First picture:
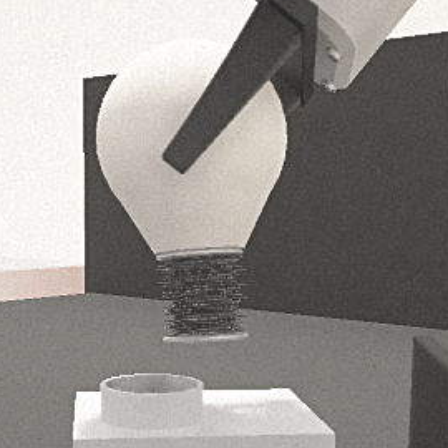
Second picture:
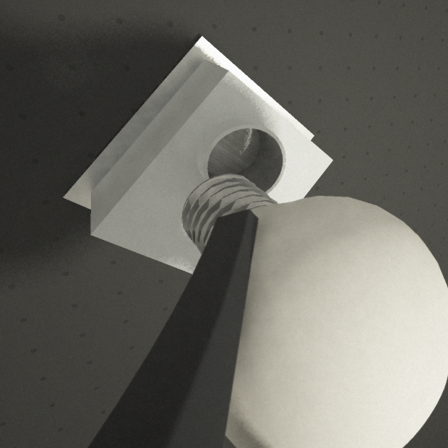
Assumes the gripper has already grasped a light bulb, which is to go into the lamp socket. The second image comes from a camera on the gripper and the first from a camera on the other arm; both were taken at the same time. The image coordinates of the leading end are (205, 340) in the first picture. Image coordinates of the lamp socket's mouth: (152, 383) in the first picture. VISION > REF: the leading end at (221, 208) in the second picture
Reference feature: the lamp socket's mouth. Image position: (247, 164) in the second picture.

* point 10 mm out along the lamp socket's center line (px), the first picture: (152, 350)
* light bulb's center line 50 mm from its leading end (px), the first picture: (193, 168)
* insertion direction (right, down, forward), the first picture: [-0.01, 0.99, 0.14]
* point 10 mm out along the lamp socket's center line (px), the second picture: (256, 174)
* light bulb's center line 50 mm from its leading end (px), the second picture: (306, 297)
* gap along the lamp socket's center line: 13.2 mm
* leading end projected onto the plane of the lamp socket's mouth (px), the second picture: (211, 193)
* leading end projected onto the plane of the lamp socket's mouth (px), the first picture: (205, 385)

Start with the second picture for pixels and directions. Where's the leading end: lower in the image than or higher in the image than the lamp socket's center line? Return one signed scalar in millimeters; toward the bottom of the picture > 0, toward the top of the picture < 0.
7.6

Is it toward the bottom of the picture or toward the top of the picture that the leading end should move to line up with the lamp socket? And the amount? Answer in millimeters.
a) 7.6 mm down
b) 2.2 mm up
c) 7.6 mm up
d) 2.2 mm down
c

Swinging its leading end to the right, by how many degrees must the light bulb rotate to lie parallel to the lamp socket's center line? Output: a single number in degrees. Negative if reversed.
8

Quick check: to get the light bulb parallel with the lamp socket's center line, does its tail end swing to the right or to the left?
left

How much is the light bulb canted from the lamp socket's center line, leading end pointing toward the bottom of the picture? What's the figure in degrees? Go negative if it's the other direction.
-3
